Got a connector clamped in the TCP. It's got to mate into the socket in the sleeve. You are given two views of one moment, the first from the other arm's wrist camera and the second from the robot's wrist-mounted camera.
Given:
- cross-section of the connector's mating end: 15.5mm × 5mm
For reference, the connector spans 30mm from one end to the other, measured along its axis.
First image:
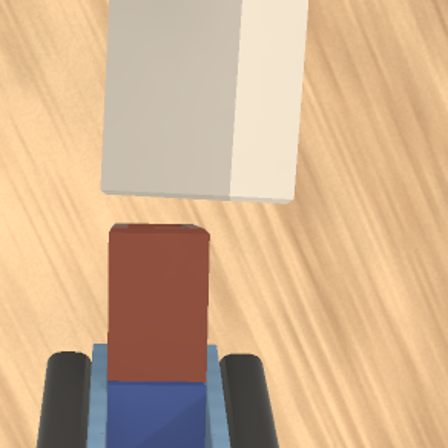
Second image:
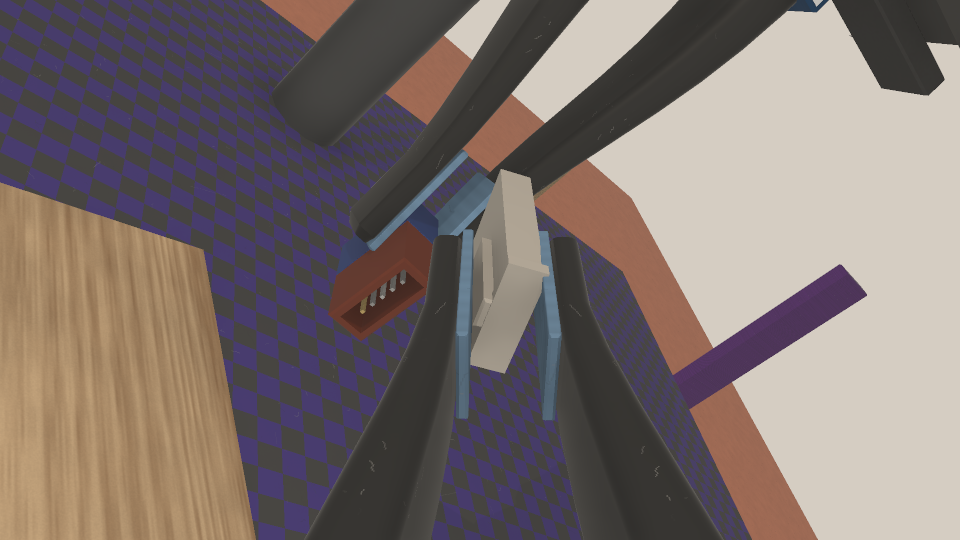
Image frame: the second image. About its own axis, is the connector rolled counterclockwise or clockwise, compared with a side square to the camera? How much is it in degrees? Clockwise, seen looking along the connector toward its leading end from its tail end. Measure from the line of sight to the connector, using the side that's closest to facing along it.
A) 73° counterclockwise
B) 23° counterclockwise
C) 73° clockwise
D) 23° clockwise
D
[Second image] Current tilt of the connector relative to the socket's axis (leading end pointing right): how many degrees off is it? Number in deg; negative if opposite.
1
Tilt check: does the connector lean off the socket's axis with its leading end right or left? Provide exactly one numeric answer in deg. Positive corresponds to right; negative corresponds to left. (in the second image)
1
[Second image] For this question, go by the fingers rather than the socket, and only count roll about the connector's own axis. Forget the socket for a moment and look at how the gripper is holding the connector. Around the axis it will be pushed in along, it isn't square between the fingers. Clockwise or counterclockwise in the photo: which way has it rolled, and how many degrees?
clockwise, 18 degrees
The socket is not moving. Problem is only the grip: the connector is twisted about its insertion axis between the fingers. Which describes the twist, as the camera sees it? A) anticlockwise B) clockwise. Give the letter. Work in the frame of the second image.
B
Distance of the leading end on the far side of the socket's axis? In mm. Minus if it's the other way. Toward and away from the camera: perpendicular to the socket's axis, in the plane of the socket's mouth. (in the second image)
-20.3
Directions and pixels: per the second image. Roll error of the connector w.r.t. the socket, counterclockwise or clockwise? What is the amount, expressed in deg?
31° counterclockwise
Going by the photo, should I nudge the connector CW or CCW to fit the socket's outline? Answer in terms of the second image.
Nudge it 31° CW.
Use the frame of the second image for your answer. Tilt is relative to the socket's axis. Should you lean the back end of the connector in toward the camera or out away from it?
away
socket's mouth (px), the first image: (156, 225)
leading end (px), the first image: (190, 198)
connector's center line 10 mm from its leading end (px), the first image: (199, 44)
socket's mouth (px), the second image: (381, 302)
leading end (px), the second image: (499, 213)
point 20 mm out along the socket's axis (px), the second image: (372, 377)
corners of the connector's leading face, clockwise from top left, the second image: (500, 168), (530, 177), (498, 256), (470, 248)
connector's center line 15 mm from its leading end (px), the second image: (502, 262)
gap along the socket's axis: 2.4 mm
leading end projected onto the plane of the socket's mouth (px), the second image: (498, 206)
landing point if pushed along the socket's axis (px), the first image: (189, 235)
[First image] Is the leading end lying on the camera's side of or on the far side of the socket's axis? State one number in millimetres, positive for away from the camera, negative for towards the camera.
-28.2
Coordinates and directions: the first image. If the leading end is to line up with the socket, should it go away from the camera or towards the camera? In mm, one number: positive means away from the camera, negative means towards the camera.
28.2
